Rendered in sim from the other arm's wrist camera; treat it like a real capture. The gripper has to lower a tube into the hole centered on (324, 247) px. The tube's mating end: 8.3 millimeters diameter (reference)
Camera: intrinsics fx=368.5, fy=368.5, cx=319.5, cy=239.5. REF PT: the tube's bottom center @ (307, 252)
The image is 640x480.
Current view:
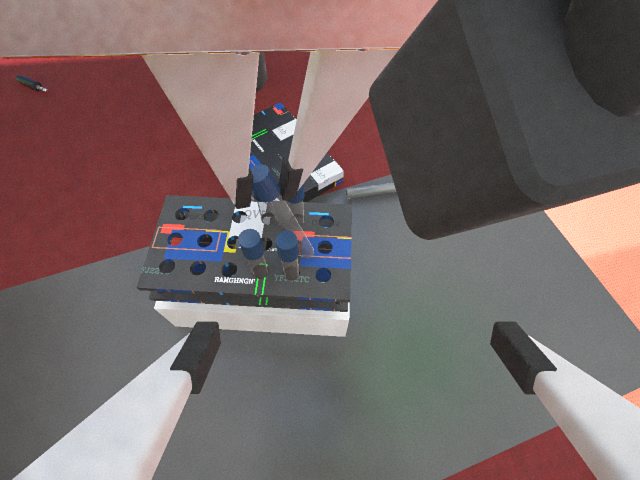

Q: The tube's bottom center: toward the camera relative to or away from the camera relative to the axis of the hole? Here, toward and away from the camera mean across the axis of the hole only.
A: toward
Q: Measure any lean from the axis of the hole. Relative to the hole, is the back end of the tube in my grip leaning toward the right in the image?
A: No
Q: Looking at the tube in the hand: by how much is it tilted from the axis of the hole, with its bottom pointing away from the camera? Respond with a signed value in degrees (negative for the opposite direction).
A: -4
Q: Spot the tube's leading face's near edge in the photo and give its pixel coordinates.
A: (307, 258)
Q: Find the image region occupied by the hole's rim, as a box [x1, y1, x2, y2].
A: [317, 240, 332, 254]
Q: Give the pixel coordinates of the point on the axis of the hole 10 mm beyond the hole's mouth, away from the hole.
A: (325, 238)
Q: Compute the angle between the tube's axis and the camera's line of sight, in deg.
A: 36°
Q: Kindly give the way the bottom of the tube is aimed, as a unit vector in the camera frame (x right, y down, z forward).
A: [0.29, 0.52, 0.80]
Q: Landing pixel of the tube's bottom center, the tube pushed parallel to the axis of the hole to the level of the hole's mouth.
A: (307, 253)
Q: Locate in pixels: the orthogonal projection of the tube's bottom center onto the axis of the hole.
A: (325, 246)
